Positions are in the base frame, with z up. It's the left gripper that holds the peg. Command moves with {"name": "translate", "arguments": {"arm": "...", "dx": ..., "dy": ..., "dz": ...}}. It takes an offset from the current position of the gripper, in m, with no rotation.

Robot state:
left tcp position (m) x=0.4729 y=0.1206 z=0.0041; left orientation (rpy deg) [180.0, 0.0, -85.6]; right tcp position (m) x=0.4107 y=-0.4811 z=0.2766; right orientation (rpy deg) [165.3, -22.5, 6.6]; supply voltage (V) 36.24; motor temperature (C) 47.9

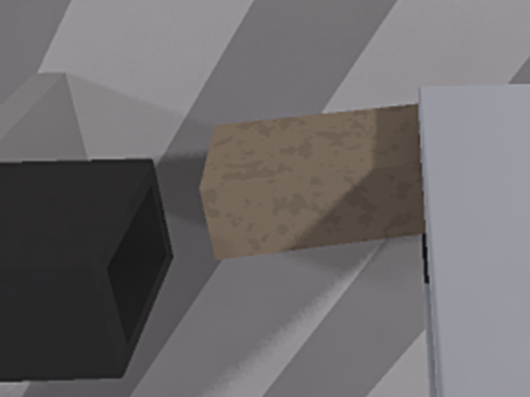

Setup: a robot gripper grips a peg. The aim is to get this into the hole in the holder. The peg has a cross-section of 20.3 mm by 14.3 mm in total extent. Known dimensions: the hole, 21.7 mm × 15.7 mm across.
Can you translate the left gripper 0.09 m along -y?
{"name": "translate", "arguments": {"arm": "left", "dx": 0.0000, "dy": -0.0900, "dz": 0.0000}}
